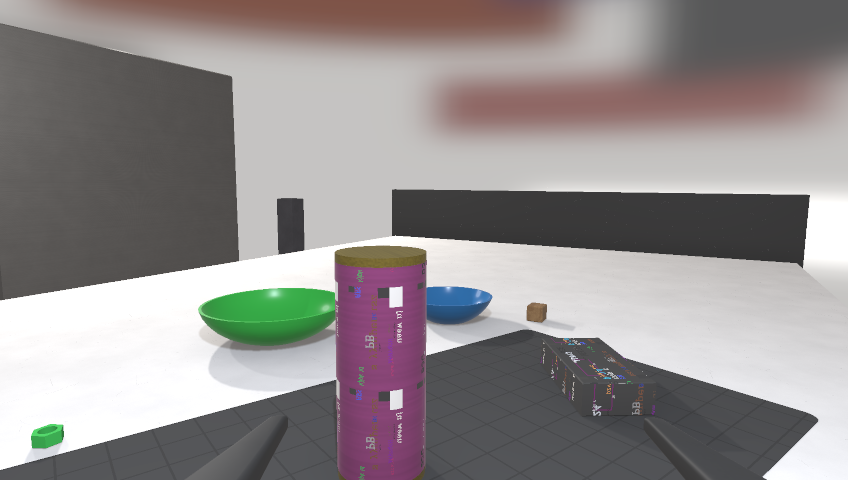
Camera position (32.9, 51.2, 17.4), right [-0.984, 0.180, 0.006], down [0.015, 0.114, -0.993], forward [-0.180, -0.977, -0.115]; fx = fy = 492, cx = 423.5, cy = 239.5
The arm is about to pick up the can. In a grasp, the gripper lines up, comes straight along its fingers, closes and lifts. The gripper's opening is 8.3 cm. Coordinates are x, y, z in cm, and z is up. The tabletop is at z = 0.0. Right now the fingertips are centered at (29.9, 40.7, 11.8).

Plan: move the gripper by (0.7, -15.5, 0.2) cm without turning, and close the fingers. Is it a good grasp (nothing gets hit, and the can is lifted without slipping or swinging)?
No.

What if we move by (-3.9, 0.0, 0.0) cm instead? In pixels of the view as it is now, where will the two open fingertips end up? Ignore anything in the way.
(449, 409) and (785, 411)

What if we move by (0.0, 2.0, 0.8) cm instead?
(277, 431) and (710, 433)

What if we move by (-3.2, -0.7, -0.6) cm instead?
(416, 419) and (734, 421)

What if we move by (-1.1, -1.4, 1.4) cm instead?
(332, 341) and (650, 343)

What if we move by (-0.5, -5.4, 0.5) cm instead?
(316, 330) and (560, 332)

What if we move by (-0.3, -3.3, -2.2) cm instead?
(308, 440) and (581, 441)
